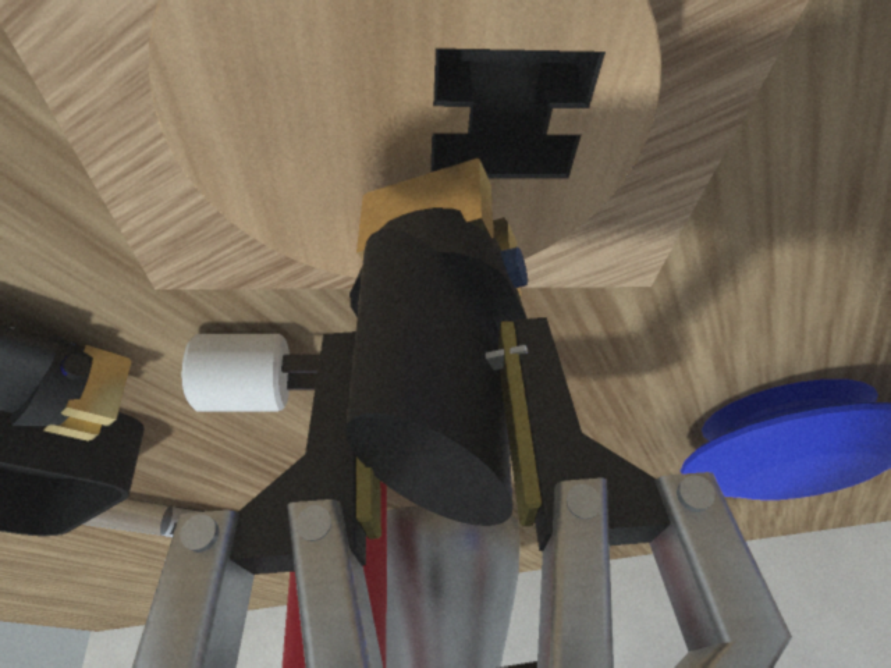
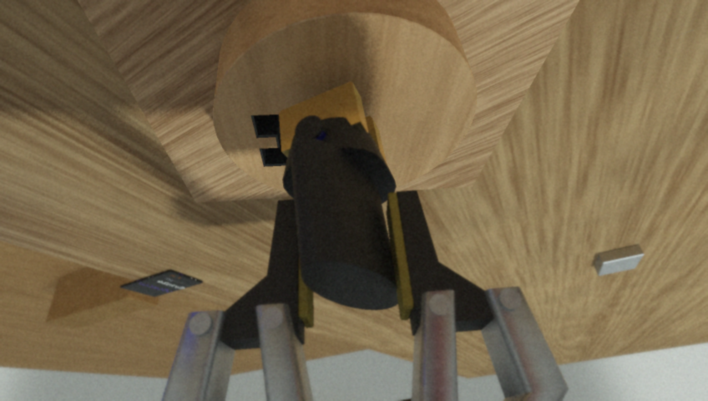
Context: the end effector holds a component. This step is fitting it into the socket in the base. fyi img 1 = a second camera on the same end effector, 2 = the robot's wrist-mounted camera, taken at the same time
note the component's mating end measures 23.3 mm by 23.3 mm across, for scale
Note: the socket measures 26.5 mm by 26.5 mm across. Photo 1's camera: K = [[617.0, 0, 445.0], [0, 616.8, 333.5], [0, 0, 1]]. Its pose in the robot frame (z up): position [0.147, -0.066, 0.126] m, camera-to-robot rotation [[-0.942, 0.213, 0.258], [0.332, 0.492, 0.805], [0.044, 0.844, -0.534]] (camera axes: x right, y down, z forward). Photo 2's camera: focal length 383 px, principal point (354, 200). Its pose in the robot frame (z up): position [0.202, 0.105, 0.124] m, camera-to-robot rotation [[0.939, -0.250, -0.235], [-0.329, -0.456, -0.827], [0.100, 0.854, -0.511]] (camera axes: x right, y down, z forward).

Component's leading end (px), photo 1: (443, 215)
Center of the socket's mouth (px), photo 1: (509, 120)
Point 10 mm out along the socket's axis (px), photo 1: (515, 159)
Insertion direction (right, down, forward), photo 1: [-0.04, -0.84, 0.53]
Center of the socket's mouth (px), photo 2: (297, 141)
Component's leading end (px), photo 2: (331, 119)
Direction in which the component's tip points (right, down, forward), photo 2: [-0.15, -0.86, 0.49]
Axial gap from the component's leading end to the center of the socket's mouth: 6.4 mm
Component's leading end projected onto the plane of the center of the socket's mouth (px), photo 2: (329, 103)
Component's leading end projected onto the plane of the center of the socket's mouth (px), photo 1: (442, 192)
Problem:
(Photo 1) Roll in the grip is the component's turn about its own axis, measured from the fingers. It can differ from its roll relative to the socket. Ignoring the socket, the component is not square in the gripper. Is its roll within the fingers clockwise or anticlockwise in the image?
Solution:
Anticlockwise
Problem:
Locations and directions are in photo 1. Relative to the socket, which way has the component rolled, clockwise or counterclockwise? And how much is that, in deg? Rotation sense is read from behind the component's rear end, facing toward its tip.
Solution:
Counterclockwise, 25°
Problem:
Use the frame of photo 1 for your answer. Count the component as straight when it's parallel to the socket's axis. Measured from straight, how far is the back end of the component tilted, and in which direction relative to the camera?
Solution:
2°, toward the camera
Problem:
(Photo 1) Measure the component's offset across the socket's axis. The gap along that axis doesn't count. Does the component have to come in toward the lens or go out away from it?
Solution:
in
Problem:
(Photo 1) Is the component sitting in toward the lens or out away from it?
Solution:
out
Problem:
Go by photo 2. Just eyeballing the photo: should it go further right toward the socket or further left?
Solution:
It should go further left.
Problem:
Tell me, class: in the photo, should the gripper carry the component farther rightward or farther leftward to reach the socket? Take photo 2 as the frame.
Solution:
It should carry it farther leftward.
